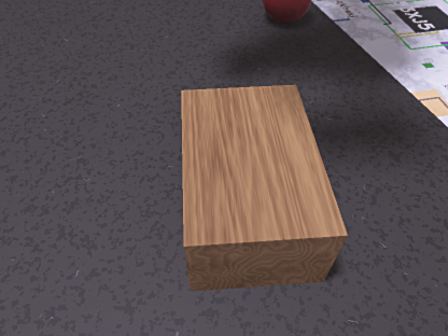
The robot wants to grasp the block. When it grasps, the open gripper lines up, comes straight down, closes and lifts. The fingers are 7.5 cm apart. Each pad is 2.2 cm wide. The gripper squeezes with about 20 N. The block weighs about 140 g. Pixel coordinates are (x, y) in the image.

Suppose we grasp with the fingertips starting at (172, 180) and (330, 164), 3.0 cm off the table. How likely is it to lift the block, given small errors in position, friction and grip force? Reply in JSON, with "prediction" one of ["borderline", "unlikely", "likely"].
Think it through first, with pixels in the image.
Way in: clear.
The fingers overlap it by 1.2 cm from their tips.
Width at the pads: 6.1 cm
Once gripped, the pads press on it head-on.
Weight: about 140 g
Center of mass: (247, 179), 0.3 cm horizontally from the middle of where it's gripped
The pads can hold that.
Answer: {"prediction": "likely"}
